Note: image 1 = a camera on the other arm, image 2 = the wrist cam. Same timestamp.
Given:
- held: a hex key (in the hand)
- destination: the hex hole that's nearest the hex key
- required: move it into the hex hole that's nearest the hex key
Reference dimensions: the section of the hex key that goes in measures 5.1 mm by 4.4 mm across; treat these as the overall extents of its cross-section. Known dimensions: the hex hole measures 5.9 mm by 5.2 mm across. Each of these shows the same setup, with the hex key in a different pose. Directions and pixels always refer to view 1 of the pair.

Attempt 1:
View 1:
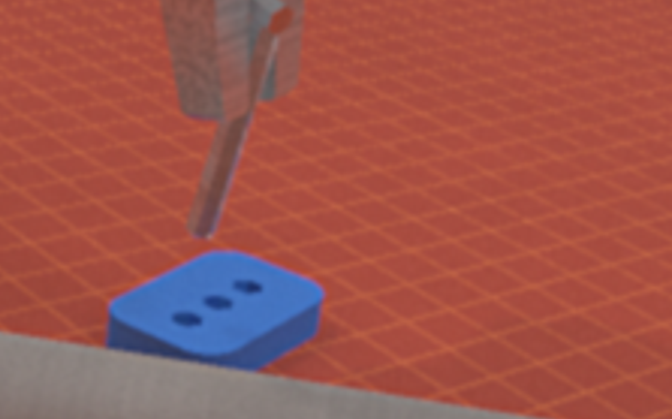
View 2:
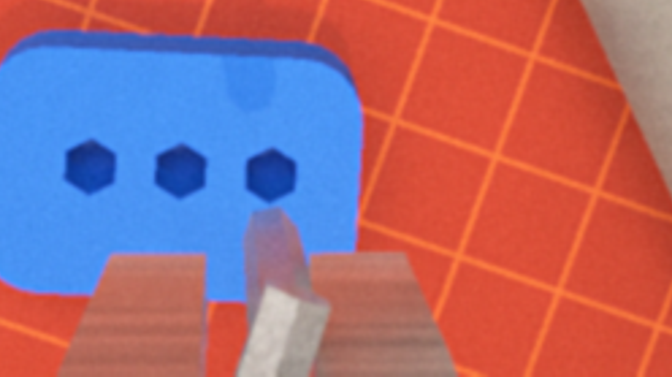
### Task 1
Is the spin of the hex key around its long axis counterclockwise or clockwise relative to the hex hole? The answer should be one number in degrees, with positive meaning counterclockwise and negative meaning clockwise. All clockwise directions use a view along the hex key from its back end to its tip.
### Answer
-16
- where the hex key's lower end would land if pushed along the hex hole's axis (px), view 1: [188, 319]

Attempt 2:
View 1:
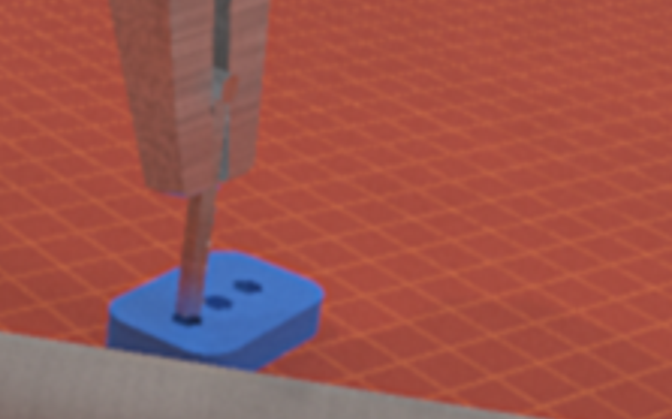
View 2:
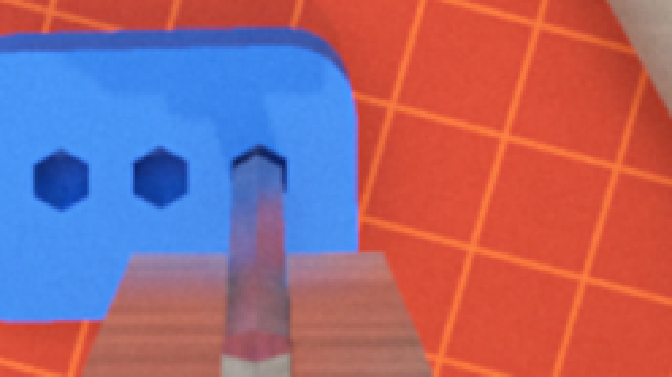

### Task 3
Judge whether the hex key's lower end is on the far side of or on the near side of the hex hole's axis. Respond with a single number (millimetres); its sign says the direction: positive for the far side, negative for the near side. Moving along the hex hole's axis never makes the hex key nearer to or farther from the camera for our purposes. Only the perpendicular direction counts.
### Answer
0.2

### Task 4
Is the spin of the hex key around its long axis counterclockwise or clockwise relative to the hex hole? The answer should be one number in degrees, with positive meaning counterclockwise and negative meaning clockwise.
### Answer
0
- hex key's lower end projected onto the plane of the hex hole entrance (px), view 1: [187, 318]

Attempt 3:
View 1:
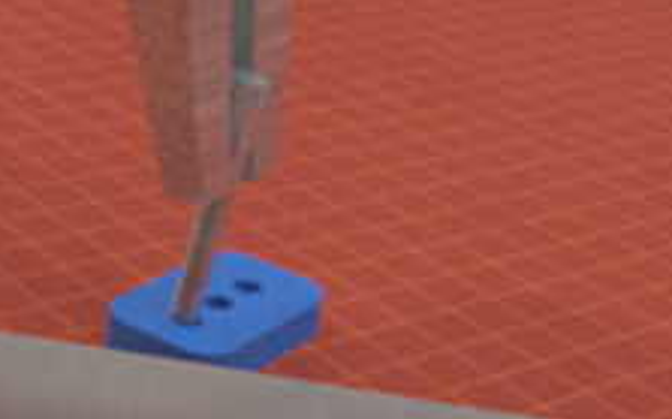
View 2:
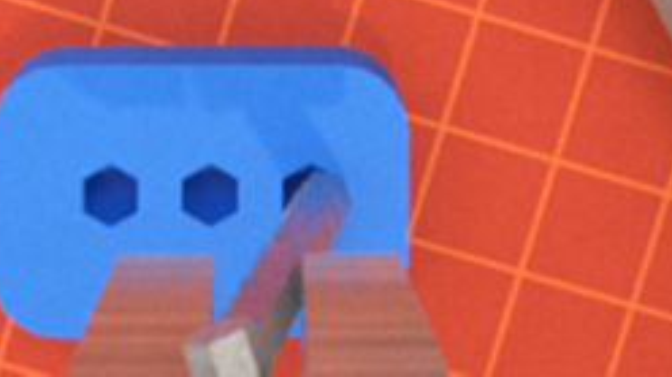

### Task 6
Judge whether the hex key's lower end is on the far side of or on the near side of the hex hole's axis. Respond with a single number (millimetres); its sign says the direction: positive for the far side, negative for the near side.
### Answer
-1.2

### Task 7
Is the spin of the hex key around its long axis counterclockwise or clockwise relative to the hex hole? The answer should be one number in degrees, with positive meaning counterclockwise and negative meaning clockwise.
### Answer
20
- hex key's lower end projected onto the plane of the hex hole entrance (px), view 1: [182, 321]

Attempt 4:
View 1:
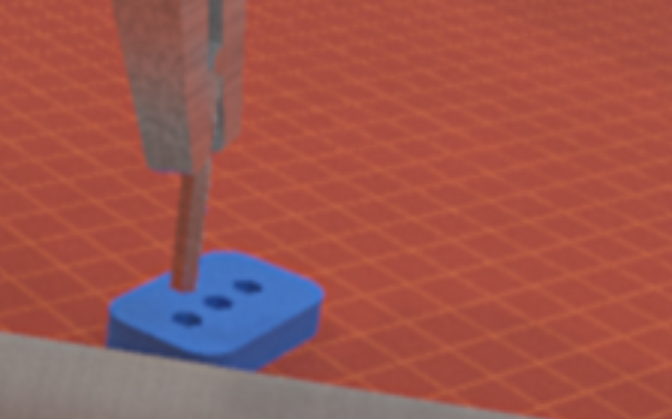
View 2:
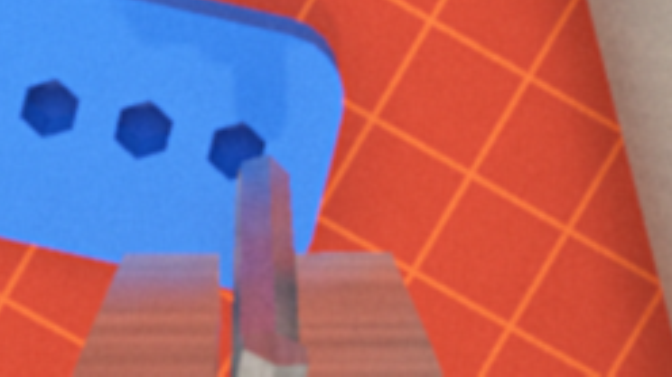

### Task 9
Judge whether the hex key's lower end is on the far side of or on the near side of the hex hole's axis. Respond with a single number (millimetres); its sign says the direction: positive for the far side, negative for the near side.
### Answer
-2.1

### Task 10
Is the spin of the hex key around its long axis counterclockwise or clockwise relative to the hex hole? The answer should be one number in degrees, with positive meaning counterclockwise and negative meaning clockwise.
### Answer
0
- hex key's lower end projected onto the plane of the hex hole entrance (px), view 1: [178, 323]
